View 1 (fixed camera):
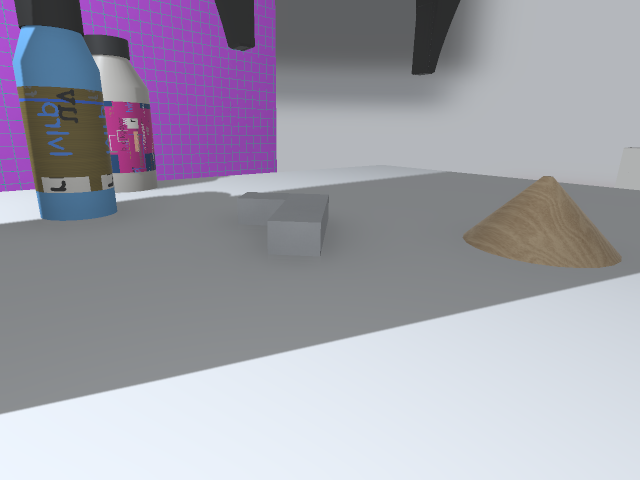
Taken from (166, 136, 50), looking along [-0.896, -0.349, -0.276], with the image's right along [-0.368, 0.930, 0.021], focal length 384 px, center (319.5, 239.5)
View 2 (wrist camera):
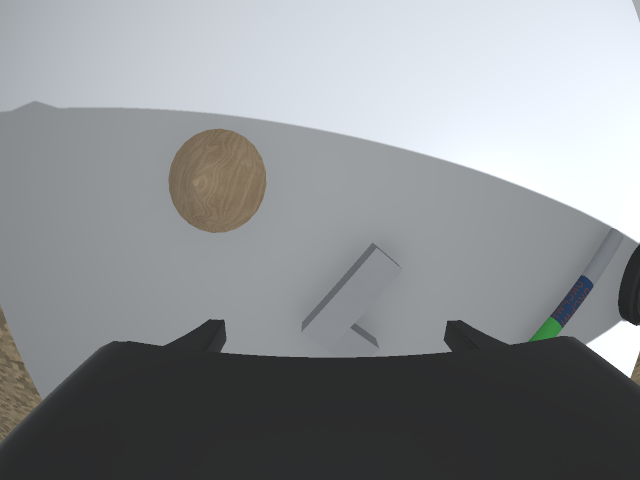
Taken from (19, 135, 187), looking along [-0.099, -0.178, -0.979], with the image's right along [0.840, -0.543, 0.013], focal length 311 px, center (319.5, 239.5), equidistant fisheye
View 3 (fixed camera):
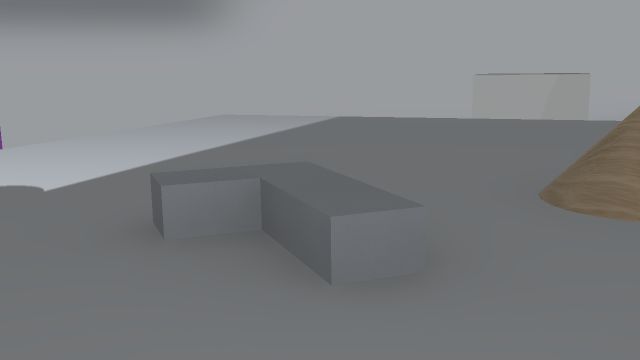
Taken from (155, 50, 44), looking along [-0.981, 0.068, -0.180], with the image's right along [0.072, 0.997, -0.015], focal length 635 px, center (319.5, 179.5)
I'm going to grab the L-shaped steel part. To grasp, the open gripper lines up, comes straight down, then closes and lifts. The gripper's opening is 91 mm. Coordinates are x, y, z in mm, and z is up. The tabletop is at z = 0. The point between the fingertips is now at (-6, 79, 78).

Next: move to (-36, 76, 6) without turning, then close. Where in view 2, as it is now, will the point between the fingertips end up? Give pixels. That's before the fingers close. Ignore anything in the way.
(293, 305)

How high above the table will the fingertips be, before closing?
6 mm

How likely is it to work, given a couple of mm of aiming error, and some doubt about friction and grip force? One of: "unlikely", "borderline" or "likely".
unlikely

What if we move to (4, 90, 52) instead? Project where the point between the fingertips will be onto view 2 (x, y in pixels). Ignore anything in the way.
(340, 277)

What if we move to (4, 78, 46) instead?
(353, 293)

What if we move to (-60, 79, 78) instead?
(234, 387)
